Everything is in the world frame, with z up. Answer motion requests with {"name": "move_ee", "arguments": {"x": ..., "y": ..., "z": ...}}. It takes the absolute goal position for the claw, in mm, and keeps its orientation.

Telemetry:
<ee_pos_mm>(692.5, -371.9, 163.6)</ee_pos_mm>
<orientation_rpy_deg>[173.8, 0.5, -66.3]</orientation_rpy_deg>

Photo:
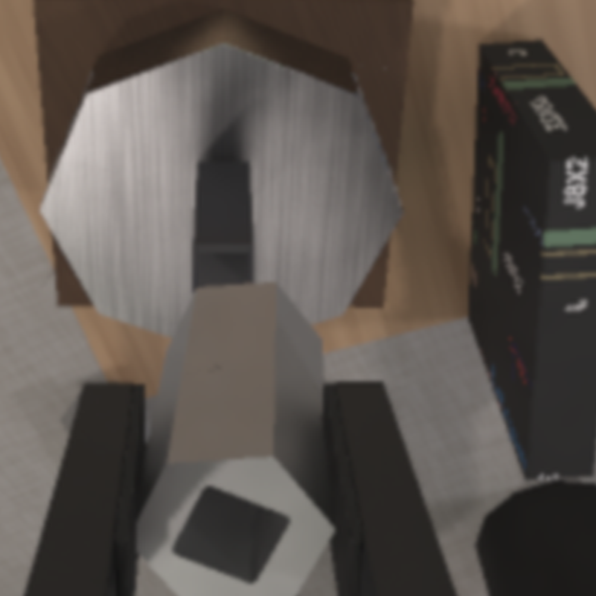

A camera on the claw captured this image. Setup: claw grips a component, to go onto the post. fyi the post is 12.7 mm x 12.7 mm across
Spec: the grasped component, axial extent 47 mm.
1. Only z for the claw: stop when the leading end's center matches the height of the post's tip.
{"name": "move_ee", "arguments": {"x": 692.5, "y": -371.9, "z": 143.5}}
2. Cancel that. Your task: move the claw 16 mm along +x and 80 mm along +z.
{"name": "move_ee", "arguments": {"x": 708.5, "y": -371.9, "z": 243.6}}
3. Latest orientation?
[173.8, 0.5, -66.3]
